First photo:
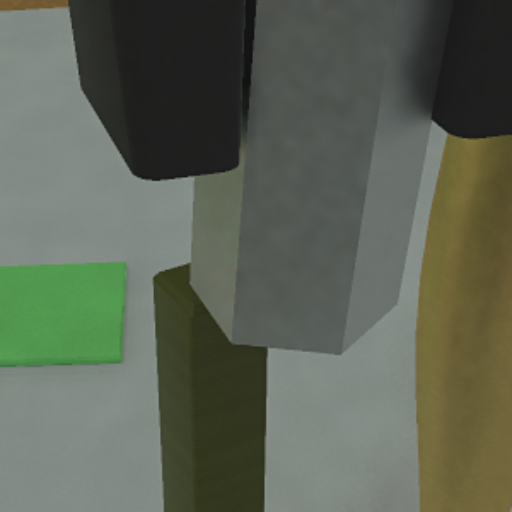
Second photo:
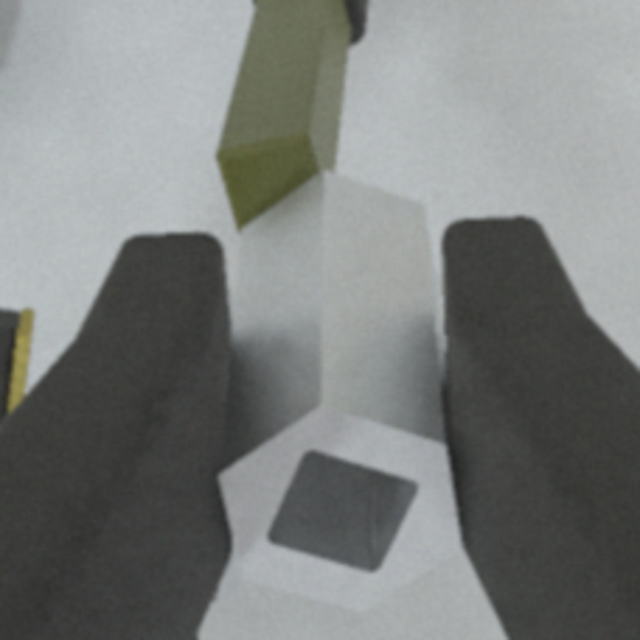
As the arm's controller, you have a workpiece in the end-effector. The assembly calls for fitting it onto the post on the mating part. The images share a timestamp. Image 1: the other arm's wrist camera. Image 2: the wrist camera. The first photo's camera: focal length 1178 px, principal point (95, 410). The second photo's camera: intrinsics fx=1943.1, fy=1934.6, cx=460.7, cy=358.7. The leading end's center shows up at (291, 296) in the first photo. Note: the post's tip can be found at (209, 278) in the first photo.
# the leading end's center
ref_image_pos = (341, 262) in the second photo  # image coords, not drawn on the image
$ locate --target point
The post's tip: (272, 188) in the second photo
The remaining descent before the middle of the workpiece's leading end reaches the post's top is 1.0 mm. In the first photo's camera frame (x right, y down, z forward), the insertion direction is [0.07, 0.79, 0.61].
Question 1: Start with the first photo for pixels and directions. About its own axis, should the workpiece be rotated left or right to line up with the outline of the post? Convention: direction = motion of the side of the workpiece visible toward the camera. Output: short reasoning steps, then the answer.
Across its leading end, its midline runs from (195, 287) to (390, 305)
Matched to the post, that would run from (206, 321) to (373, 272)
So it's rolled about 35° left
Final answer: Right
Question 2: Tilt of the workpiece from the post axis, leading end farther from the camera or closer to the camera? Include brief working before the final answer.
Leading end at (291, 296)
20 mm back along its center line: (312, 116)
If it were straight, that would be at (298, 109)
The difference has a component of 6.0 px closer to the camera
At about 4.58 px/mm, that's 6.0 / 4.58 = 1.3 mm
Its tail end leans asin(1.3 / 20) = 4° that way, so its leading end points farther from the camera
Final answer: Farther
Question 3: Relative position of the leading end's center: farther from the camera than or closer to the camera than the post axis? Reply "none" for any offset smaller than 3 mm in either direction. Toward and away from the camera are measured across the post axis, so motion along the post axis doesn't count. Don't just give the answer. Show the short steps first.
The first photo: leading end at (291, 296), post at (209, 278)
The second photo: leading end at (341, 262), post at (272, 188)
Let g be the gap along the axis, d the offset away from the first photo's camera, and s the offset to the right in the first photo
s ≈ 8.5 mm
In the first photo it looks -2.0 mm out along the axis: 0.85 g + 0.52 d - 0.02 s = -2.0
In the second photo it looks 5.9 mm out along the axis: 0.38 g - 0.92 d + 0.09 s = 5.9
Solving: g = 1.0 mm, d = -5.2 mm
Final answer: Closer
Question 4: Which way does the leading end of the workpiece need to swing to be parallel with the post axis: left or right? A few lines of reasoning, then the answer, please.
Leading end at (291, 296)
20 mm back along its center line: (312, 116)
If it were straight, that would be at (298, 109)
The difference has a component of 13.4 px right
At about 11.18 px/mm, that's 13.4 / 11.18 = 1.2 mm
Its tail end leans asin(1.2 / 20) = 3° that way, so its leading end points left
Final answer: Right
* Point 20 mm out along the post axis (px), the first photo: (207, 99)
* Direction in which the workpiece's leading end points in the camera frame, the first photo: [0.02, 0.75, 0.66]
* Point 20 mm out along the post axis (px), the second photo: (257, 273)
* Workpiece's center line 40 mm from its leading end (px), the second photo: (342, 497)
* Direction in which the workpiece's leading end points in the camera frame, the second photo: [-0.05, -0.52, 0.85]
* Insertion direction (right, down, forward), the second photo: [-0.02, -0.45, 0.89]
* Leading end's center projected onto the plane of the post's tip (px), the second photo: (341, 258)
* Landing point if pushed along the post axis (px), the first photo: (291, 304)
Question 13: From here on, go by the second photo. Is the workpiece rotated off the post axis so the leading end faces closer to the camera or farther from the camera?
Closer
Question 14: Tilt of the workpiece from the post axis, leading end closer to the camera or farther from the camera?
Closer
